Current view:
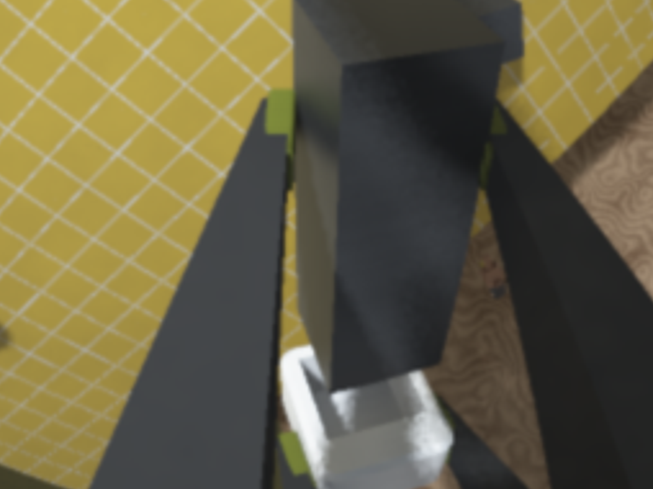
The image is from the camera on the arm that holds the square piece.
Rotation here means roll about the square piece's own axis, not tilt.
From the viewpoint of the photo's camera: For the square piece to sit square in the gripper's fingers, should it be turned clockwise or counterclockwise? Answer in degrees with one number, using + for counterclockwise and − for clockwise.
-17

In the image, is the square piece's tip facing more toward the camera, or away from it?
away

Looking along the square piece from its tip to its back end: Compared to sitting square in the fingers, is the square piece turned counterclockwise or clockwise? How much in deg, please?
clockwise, 17 degrees

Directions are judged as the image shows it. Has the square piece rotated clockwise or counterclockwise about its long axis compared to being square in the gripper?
counterclockwise
